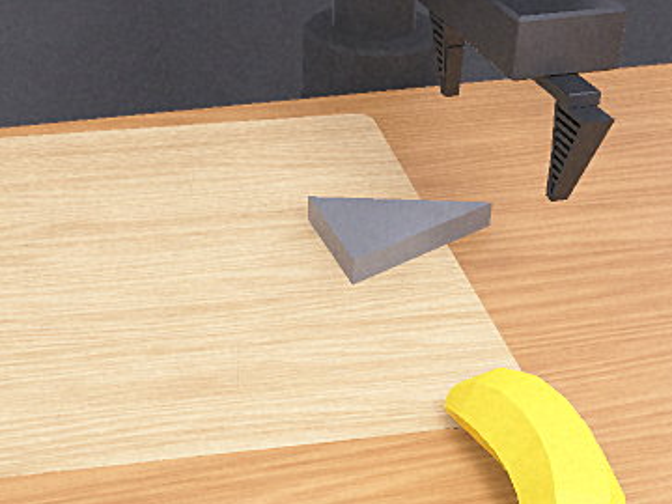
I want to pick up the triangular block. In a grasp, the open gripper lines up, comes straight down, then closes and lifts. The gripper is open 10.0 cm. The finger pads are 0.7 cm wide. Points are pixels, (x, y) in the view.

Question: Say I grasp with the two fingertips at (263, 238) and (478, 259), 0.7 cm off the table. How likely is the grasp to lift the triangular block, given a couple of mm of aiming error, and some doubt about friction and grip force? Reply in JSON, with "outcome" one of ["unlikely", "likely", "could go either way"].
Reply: {"outcome": "could go either way"}
